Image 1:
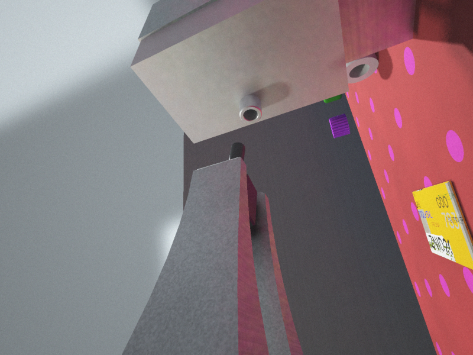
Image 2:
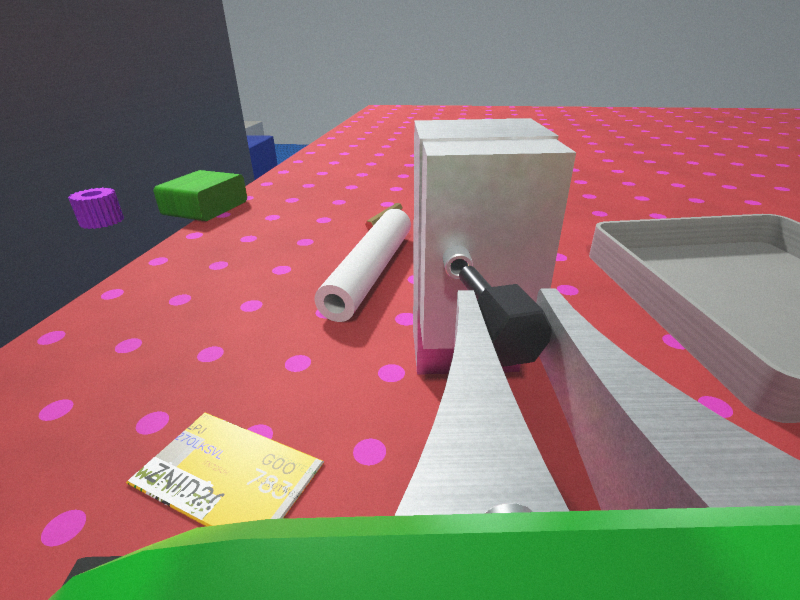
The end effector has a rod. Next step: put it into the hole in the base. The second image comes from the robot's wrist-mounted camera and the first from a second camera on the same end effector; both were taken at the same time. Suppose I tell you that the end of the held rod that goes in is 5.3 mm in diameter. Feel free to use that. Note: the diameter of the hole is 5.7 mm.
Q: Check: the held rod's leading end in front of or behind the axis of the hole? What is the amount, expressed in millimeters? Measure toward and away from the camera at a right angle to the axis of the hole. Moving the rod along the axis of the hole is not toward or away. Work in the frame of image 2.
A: 5.4 mm in front

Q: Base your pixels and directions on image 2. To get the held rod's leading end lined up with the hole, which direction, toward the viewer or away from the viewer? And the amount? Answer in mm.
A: 5.4 mm away

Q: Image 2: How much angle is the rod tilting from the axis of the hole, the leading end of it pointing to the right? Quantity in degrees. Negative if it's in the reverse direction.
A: -12

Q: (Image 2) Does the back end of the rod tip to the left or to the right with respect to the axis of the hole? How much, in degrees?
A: 12° right

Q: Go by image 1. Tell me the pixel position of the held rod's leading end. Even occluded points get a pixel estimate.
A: (238, 147)

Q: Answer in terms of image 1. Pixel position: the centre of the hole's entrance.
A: (250, 115)

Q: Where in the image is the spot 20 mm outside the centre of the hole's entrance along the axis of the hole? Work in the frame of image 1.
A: (252, 153)

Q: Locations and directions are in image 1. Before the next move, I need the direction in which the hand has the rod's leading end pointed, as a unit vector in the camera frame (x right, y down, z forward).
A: [0.11, -0.69, 0.72]

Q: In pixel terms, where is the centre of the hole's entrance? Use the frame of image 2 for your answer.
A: (459, 267)

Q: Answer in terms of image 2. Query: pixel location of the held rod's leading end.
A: (467, 273)

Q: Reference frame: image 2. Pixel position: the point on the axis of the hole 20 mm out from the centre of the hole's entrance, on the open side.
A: (469, 299)

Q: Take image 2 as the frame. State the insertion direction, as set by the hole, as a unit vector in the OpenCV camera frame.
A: [-0.02, -0.52, 0.85]

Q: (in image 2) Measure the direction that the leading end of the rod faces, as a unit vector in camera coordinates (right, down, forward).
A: [-0.22, -0.48, 0.85]

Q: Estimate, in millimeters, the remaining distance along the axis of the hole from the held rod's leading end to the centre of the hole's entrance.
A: 14.9 mm

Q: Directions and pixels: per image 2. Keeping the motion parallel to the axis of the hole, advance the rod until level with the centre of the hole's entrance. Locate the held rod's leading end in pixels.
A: (459, 251)

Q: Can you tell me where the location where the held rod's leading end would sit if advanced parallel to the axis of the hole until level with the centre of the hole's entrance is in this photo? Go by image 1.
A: (237, 120)
